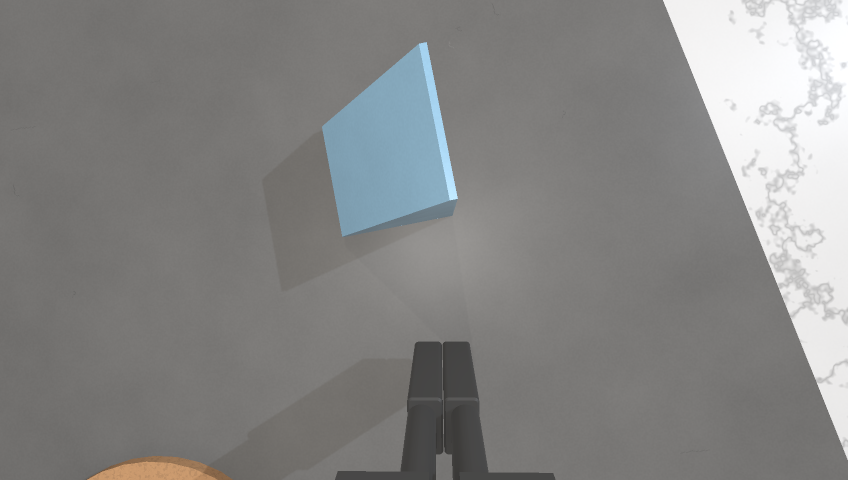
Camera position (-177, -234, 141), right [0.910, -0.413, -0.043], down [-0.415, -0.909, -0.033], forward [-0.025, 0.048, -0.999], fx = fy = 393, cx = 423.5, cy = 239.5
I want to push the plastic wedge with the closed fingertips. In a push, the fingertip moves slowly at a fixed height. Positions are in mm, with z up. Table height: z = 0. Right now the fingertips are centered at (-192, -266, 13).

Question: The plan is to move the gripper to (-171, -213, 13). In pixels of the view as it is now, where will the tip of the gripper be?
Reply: (433, 187)

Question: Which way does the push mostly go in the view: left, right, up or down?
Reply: up

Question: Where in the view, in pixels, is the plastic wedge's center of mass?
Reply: (398, 158)

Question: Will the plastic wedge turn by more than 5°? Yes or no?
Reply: Yes
